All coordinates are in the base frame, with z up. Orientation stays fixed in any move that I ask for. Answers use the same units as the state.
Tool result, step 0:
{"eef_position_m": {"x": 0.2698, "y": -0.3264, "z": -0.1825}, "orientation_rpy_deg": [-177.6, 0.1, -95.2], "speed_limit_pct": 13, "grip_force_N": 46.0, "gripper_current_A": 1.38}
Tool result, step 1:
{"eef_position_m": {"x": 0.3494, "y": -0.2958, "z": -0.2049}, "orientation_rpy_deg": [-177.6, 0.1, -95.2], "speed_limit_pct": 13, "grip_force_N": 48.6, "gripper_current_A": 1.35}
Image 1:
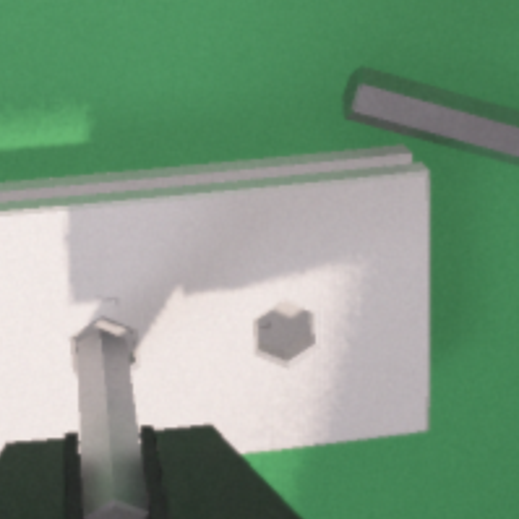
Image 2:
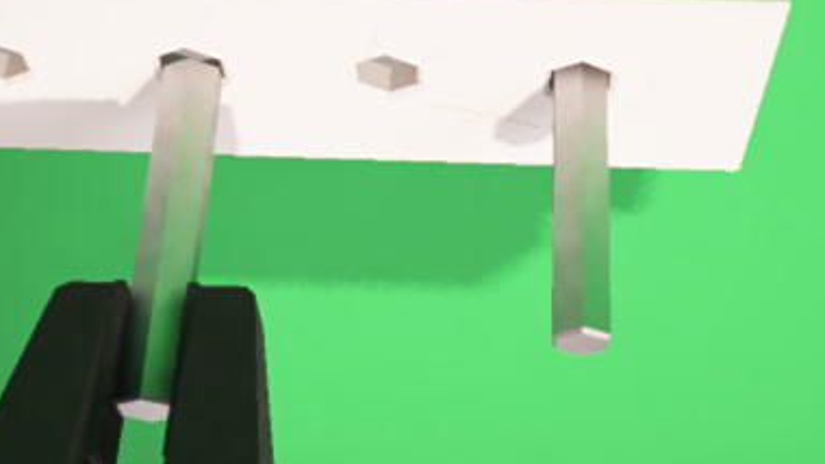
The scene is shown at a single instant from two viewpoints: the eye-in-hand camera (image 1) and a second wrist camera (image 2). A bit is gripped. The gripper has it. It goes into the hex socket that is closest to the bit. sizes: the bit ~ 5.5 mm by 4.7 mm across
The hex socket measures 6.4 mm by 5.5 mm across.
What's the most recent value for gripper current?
1.35 A
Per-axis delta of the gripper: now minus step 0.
{"x": 0.0796, "y": 0.0306, "z": -0.0224}
